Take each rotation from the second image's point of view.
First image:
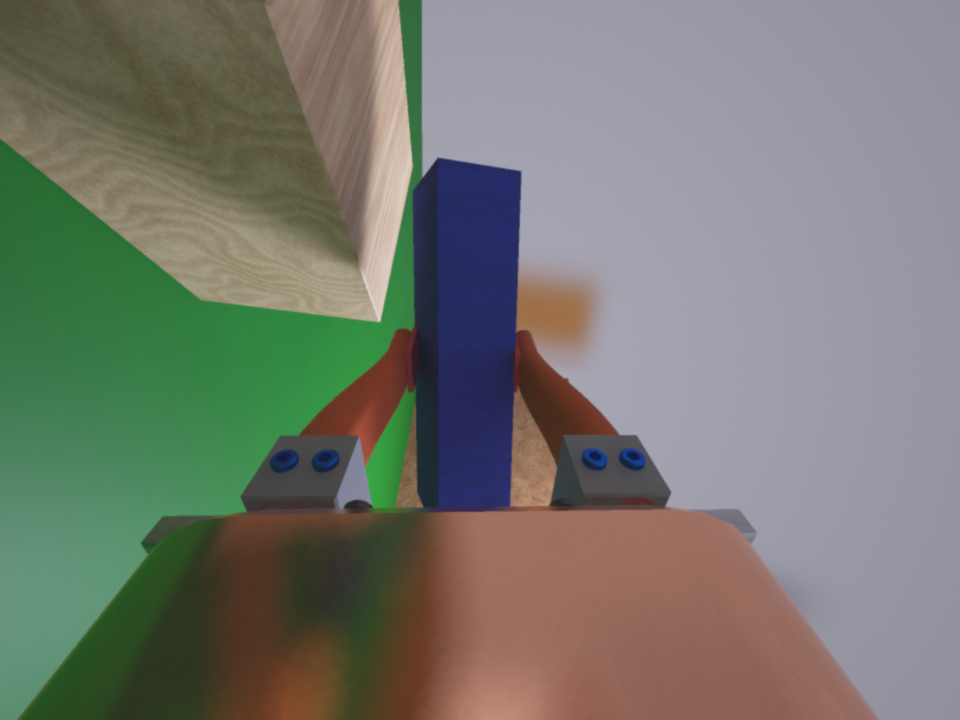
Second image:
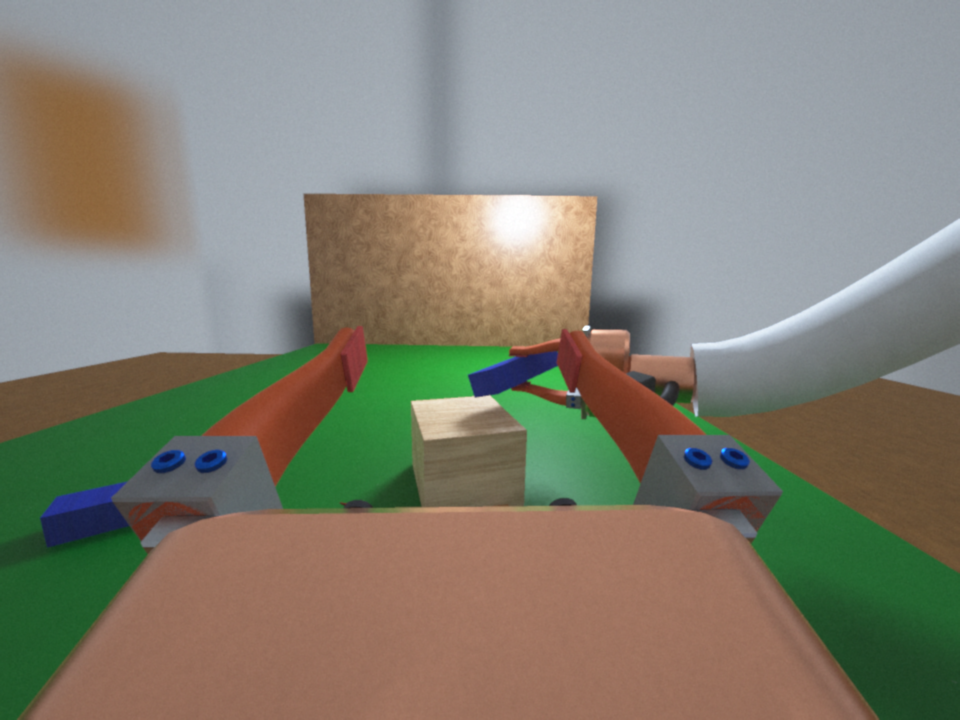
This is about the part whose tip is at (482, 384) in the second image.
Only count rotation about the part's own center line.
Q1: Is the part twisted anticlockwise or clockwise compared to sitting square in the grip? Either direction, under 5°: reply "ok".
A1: Anticlockwise
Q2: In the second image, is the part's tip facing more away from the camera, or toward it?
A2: Toward
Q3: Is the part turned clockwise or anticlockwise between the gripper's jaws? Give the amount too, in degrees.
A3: Anticlockwise, 19°
